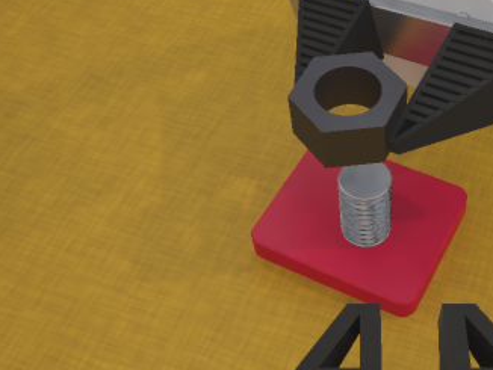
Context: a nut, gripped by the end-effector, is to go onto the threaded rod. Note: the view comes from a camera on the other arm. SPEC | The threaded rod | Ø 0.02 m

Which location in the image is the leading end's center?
(349, 127)
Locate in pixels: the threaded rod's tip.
(365, 177)
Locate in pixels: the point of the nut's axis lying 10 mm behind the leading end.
(348, 106)
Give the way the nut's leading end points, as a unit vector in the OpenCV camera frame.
[0.02, 0.56, 0.83]
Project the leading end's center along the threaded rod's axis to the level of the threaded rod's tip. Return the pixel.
(352, 175)
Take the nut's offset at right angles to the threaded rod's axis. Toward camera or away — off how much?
1 mm away from the camera.
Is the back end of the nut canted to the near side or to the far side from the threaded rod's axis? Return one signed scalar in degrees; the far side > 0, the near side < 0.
0
